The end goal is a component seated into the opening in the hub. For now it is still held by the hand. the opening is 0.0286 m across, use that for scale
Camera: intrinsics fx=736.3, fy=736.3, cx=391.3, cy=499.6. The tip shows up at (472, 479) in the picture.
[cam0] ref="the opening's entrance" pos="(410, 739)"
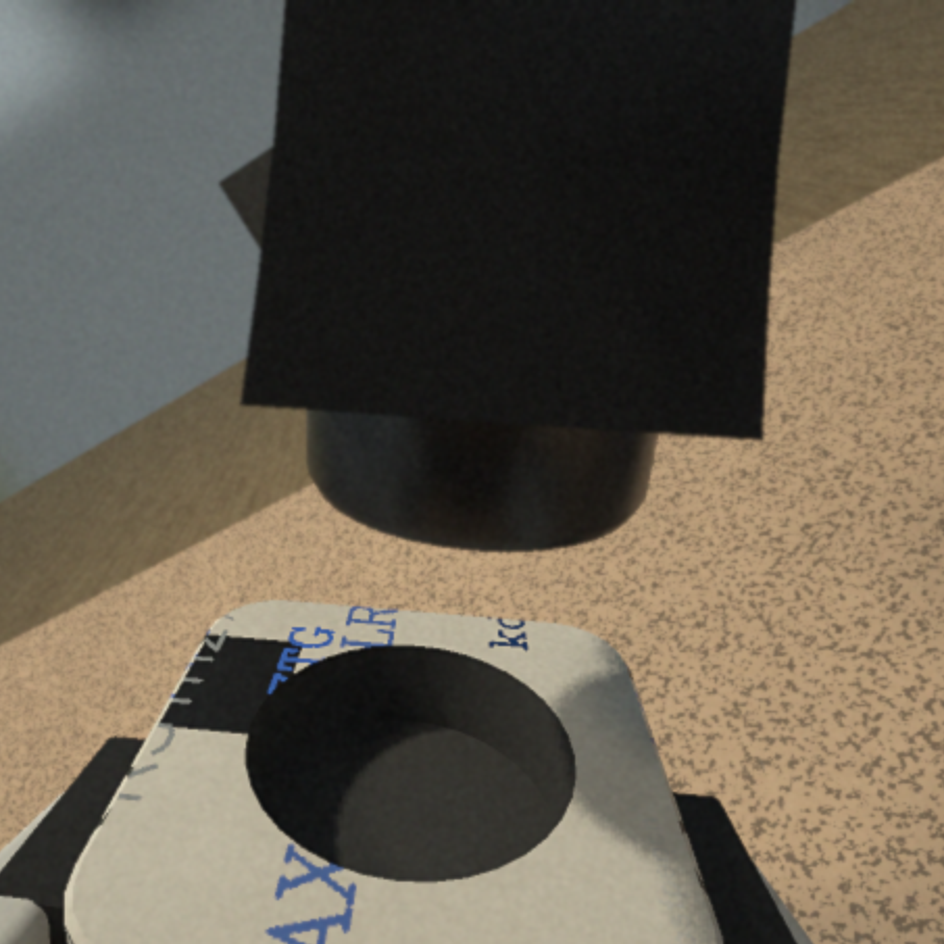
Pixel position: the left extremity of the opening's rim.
(251, 722)
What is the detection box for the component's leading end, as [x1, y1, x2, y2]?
[315, 429, 634, 552]
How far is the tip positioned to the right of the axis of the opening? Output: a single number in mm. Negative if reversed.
3
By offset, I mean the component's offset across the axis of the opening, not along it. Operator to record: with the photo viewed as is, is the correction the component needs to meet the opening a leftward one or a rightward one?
Leftward
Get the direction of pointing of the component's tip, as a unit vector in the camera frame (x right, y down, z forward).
[-0.04, 0.91, 0.40]
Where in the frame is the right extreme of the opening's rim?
(574, 757)
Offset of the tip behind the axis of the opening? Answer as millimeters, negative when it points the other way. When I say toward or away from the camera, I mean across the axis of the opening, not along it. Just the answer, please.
1
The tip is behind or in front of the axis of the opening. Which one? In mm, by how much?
Behind, 1 mm
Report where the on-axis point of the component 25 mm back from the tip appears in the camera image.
(507, 107)
